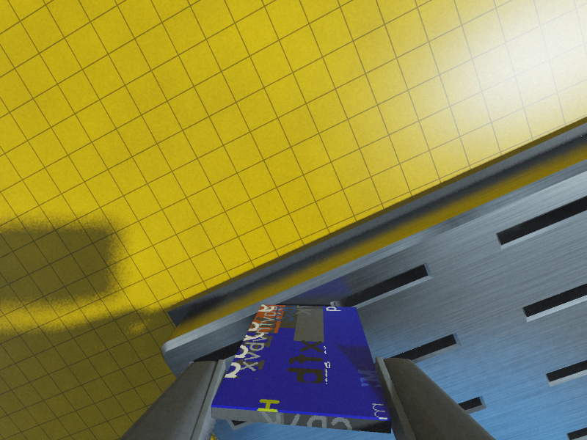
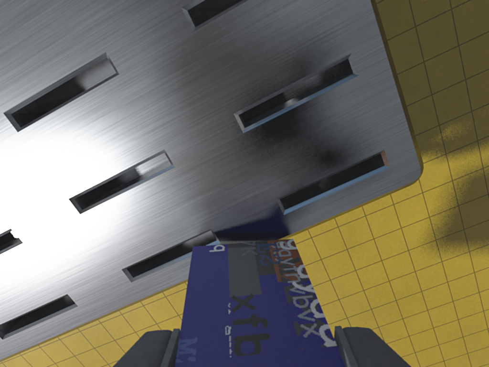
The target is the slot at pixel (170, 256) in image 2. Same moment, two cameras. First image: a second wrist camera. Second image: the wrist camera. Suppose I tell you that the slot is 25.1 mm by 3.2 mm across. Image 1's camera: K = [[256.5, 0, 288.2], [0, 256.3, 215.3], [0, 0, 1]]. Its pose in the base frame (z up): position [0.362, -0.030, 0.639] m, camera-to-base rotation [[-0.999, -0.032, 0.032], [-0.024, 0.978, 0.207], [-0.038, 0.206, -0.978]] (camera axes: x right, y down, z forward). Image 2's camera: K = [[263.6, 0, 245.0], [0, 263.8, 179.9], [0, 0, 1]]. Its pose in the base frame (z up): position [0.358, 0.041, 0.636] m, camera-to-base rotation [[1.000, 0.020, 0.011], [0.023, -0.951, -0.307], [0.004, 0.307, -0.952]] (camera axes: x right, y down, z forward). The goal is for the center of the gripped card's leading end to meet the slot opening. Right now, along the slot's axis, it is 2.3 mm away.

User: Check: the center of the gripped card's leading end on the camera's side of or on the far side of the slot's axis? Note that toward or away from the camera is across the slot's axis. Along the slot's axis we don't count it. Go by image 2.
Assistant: Camera's side
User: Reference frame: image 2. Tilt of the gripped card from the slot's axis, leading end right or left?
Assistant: Left
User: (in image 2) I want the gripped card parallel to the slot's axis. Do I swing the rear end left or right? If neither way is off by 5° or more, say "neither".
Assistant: Left
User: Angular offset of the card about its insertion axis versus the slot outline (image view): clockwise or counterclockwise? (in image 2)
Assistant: clockwise
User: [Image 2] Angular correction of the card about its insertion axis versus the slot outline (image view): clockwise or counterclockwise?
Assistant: counterclockwise
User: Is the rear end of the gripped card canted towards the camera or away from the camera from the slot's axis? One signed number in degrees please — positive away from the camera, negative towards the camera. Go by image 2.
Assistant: 5
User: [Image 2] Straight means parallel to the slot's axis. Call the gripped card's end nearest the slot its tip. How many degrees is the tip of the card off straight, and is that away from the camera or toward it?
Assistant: 5°, toward the camera
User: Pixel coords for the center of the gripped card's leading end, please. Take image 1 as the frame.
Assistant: [307, 309]
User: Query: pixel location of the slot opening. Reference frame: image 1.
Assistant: [380, 290]
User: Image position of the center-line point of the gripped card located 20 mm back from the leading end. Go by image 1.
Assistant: [303, 360]
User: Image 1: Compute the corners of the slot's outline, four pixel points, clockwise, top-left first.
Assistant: [333, 304], [425, 265], [429, 276], [338, 313]
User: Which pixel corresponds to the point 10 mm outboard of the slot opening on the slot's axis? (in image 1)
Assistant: [394, 312]
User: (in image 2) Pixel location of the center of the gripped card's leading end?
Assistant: [243, 245]
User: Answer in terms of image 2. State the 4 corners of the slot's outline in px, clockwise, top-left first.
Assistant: [125, 270], [210, 231], [216, 242], [132, 279]
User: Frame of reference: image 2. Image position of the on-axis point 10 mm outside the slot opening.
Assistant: [157, 283]
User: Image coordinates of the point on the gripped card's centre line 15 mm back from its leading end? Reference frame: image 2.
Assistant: [250, 296]
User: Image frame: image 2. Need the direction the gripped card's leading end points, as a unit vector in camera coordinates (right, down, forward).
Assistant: [-0.09, -0.41, 0.91]
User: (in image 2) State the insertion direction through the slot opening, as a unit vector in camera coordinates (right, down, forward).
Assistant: [0.00, -0.31, 0.95]
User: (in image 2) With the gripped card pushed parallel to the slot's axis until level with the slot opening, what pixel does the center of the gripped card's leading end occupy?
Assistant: [243, 240]
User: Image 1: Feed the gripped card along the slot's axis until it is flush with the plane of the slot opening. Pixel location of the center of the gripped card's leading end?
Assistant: [307, 304]
